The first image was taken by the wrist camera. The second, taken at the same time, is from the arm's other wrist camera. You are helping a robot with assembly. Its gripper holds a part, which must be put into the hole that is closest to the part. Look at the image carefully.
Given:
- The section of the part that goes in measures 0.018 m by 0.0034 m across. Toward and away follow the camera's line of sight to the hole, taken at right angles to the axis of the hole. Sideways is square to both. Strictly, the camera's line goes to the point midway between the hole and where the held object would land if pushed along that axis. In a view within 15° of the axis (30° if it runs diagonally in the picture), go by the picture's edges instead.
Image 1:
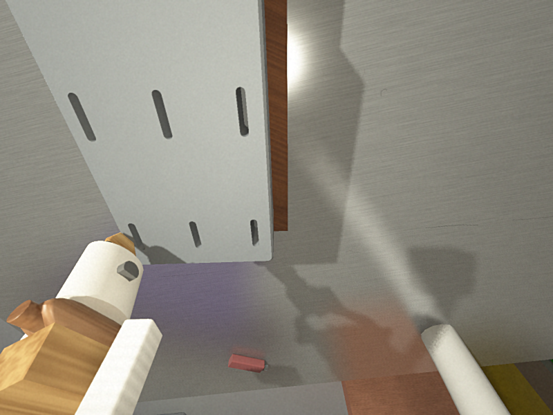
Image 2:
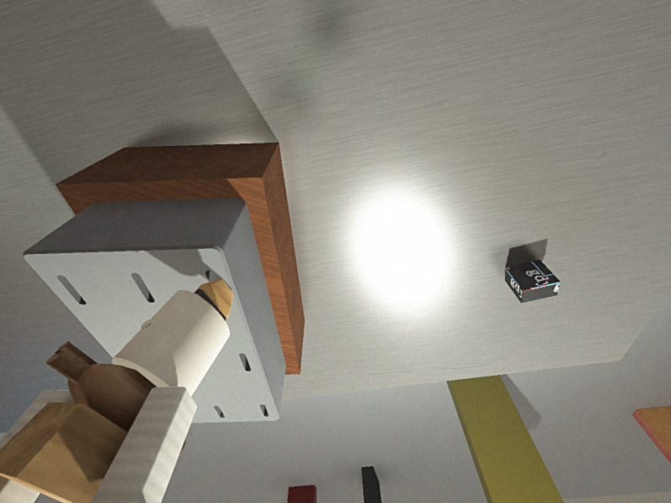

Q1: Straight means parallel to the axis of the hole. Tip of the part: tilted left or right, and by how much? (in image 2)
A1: Right by 12°
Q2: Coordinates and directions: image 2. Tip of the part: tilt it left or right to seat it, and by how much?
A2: Left by 12°
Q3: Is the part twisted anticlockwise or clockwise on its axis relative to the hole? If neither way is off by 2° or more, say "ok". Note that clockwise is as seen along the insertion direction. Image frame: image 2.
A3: Anticlockwise
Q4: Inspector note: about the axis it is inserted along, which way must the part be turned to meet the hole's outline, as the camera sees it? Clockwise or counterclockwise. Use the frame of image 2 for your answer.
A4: clockwise
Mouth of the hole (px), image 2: [214, 286]
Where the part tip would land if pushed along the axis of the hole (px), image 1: [127, 237]
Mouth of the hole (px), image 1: [136, 237]
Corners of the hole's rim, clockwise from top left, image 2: [204, 270], [213, 270], [224, 300], [216, 300]
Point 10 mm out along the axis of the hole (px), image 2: [206, 303]
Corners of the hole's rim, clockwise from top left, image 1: [126, 223], [134, 223], [145, 249], [139, 250]
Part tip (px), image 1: [126, 238]
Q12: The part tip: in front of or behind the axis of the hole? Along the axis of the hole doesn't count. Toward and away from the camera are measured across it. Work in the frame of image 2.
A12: In front
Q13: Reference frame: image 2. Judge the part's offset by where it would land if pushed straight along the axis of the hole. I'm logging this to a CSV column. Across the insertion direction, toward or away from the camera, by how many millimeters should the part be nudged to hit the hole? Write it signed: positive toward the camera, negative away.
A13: -2.9
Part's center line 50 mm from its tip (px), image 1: [87, 329]
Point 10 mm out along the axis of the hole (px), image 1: [126, 250]
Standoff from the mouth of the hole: 0.8 mm
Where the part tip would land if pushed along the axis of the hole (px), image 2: [226, 285]
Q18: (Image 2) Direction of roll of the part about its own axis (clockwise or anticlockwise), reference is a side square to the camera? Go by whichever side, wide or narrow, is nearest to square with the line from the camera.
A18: Clockwise
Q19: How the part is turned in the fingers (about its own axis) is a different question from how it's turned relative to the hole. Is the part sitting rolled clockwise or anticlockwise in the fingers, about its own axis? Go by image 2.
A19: Anticlockwise
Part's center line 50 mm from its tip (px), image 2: [136, 402]
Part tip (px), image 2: [226, 286]
